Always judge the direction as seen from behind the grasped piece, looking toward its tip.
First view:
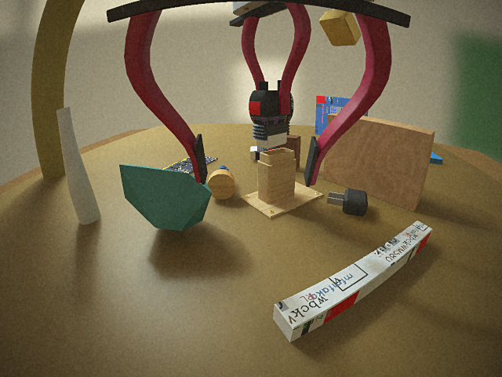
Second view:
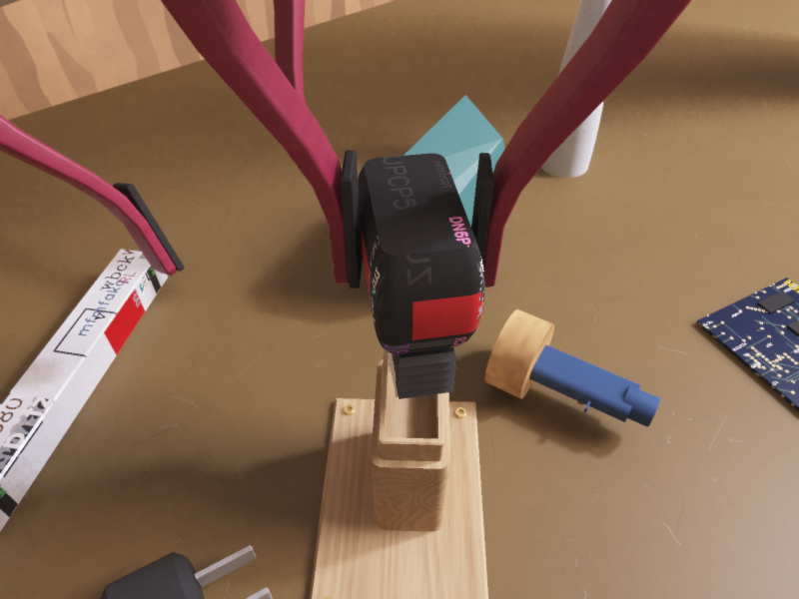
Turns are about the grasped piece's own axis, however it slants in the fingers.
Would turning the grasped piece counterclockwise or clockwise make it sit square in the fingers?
clockwise

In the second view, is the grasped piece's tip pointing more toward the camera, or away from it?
away
